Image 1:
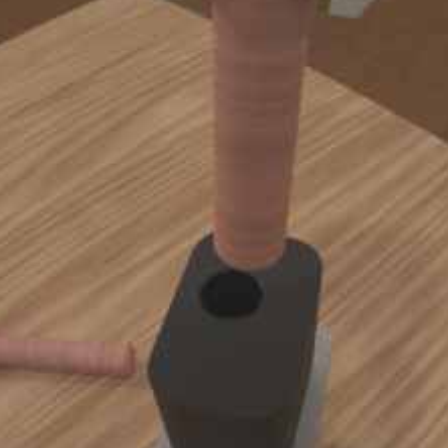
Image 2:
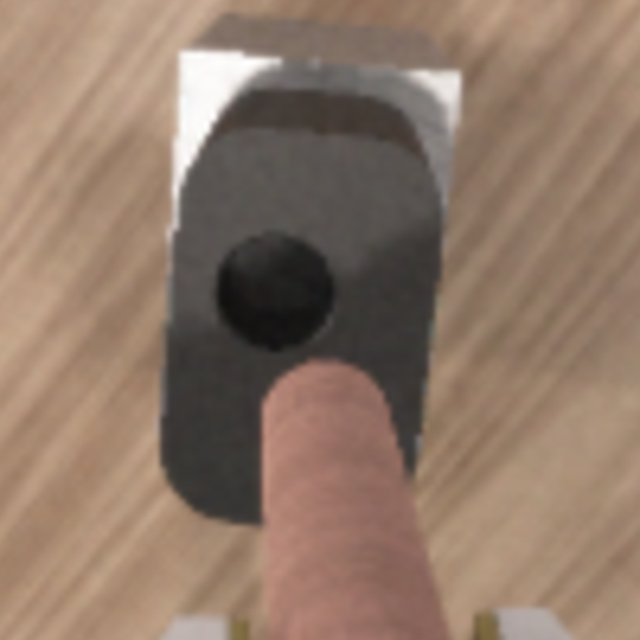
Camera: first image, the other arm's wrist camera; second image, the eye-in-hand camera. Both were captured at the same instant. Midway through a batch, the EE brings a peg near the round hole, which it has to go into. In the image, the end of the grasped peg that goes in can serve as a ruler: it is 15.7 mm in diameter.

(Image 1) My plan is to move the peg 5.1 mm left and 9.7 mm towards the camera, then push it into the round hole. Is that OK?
No. That move goes the wrong way. Tilt the peg's back end 3 degrees left, pivoting on its tip. Move the peg 5.1 mm left and 9.7 mm away from the camera. Then slide it straight in.
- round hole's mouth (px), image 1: (231, 292)
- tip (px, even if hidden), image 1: (249, 247)
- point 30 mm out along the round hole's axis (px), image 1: (225, 213)
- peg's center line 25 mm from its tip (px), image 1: (253, 162)
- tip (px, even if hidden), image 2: (324, 418)
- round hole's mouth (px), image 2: (275, 295)
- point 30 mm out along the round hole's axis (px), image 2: (266, 357)
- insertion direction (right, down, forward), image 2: [0.05, -0.15, 0.99]
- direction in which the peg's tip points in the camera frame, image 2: [-0.01, -0.15, 0.99]
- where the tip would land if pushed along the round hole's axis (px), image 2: (325, 352)
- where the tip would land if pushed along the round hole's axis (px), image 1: (252, 321)

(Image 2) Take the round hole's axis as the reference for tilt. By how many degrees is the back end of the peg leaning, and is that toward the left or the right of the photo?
3°, toward the right.

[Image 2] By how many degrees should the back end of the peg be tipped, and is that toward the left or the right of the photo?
3°, toward the left.
